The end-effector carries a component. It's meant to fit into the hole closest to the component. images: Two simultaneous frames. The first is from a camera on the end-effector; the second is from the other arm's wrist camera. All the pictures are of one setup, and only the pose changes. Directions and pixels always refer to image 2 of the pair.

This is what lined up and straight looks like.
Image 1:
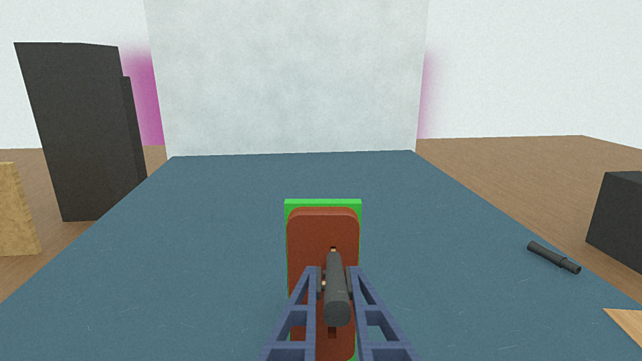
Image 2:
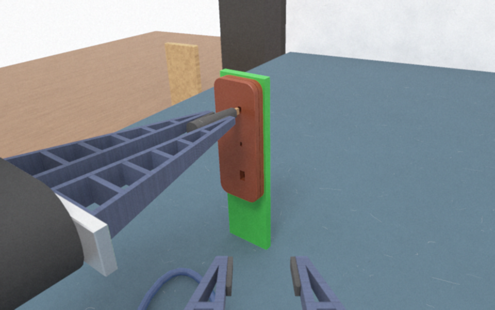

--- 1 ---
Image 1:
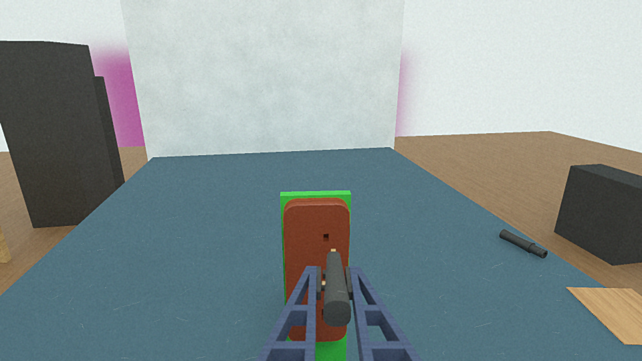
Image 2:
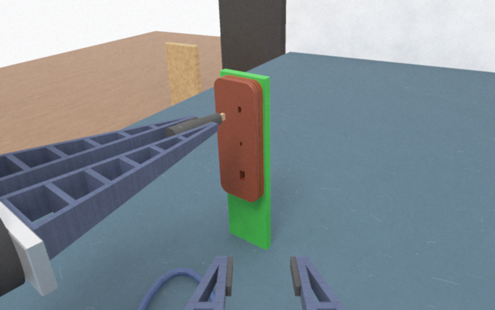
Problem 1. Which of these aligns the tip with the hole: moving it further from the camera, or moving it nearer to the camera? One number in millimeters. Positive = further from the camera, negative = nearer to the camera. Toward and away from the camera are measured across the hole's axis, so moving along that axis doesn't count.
2.9

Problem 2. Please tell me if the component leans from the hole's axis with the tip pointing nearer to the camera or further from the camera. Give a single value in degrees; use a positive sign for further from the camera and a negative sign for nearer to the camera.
-3
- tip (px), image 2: (223, 116)

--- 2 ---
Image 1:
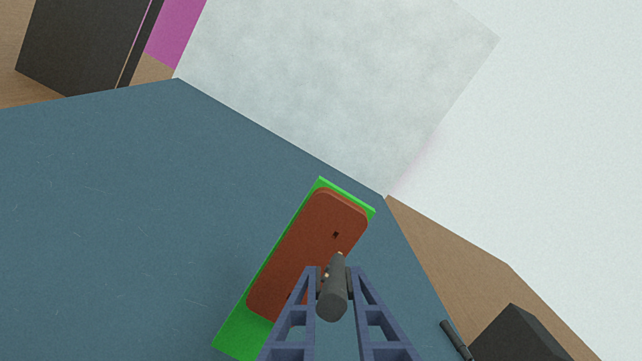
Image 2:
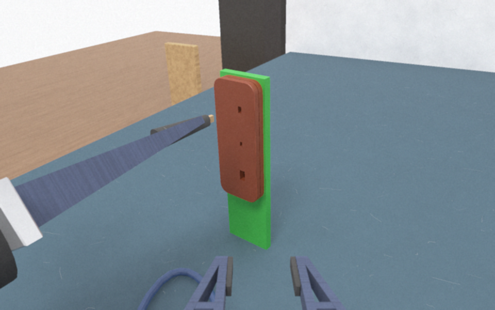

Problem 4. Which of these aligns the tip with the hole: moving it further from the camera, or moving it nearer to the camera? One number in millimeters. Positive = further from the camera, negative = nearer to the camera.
1.7

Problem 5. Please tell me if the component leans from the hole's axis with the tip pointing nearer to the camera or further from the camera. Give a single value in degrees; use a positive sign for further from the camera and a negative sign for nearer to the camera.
-4
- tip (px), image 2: (212, 118)
